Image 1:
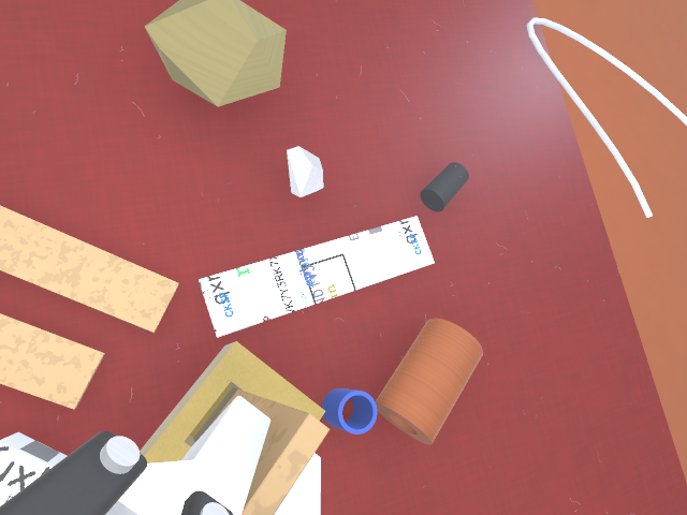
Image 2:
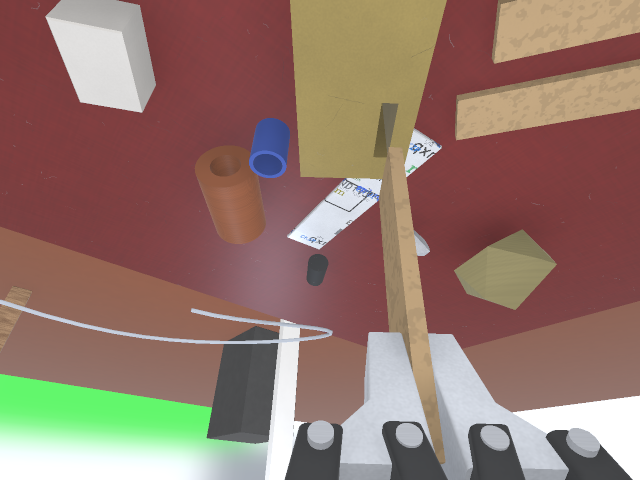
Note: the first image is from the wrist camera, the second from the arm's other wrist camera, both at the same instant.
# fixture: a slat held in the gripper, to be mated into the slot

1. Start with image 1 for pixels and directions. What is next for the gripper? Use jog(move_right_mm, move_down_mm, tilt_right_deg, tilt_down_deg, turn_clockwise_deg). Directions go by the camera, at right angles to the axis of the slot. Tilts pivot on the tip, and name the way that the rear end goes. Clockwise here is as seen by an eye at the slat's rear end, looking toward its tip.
jog(0.4, -0.6, 0, 0, 0)
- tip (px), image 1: (219, 424)
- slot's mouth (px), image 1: (214, 415)
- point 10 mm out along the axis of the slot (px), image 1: (217, 418)
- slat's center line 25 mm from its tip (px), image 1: (227, 434)
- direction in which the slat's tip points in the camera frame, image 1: [-0.33, 0.21, 0.92]
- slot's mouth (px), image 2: (384, 132)
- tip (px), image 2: (389, 173)
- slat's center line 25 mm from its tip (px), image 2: (395, 228)
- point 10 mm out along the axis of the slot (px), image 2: (386, 149)
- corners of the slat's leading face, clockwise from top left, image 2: (388, 146), (402, 147), (390, 196), (378, 196)
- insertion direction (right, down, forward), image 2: [0.02, -0.82, 0.57]
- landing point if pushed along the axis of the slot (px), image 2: (385, 130)
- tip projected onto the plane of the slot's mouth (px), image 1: (213, 417)
